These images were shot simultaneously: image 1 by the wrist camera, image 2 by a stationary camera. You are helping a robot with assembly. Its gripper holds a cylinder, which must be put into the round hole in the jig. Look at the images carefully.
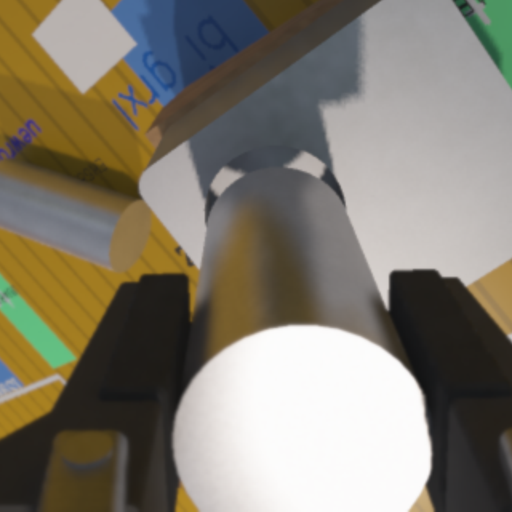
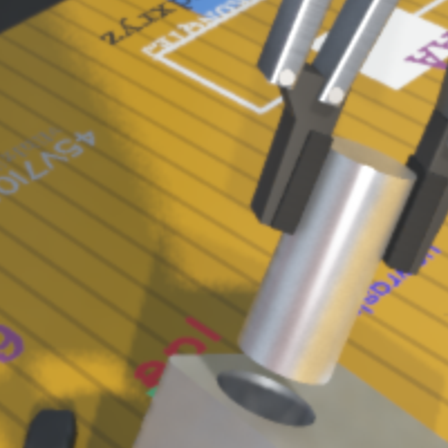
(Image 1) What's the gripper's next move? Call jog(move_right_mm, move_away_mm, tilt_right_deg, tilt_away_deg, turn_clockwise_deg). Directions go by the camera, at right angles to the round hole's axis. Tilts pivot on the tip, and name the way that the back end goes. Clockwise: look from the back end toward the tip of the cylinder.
jog(-0.3, 0.0, -1, 0, 0)
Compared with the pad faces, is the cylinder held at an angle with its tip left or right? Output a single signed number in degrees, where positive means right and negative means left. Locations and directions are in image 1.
0
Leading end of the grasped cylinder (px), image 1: (278,236)
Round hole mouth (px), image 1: (275,214)
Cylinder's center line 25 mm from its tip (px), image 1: (284,290)
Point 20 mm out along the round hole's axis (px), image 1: (278,249)
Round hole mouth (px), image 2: (266,397)
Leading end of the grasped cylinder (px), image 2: (283,358)
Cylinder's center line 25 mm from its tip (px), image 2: (315,282)
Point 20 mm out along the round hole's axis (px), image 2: (291,337)
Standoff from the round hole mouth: 13 mm
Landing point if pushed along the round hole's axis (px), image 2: (266,397)
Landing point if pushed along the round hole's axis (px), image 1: (276,214)
